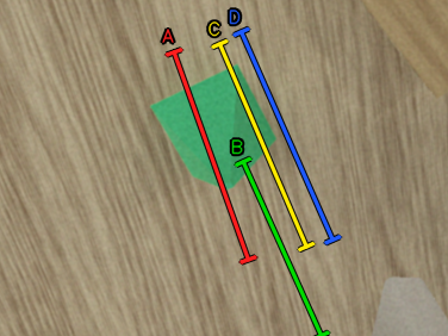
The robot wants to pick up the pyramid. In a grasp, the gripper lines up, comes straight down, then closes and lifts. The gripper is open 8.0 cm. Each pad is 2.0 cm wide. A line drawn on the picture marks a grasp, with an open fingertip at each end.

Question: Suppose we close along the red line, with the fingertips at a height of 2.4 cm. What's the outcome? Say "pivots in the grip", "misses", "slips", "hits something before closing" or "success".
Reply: success
